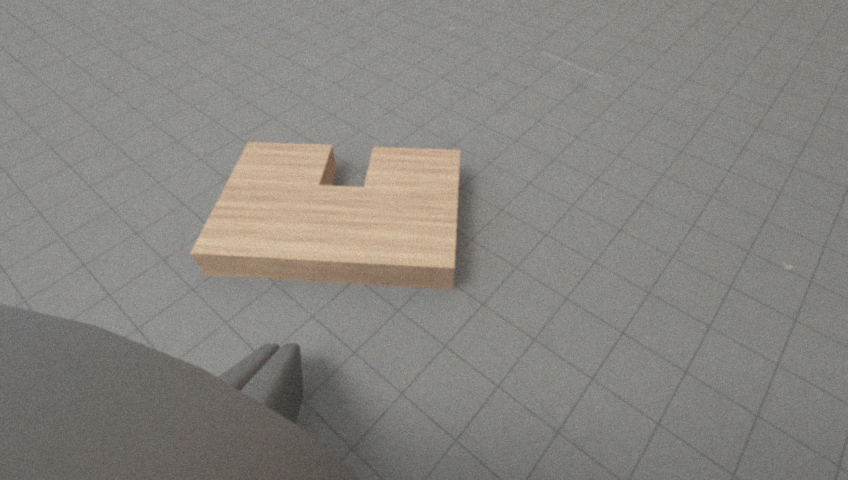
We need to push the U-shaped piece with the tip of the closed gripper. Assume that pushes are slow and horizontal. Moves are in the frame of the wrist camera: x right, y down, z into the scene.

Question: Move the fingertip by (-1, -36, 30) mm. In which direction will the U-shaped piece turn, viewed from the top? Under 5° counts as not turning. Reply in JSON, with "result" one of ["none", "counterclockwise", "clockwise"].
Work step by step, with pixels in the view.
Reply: The push goes from (283, 370) to (311, 223).
In the view, it goes mostly up.
The center of mass is at (339, 211).
The push's line passes left of the center of mass.
Pushing up, left of the center of mass, turns it clockwise.
Answer: {"result": "clockwise"}
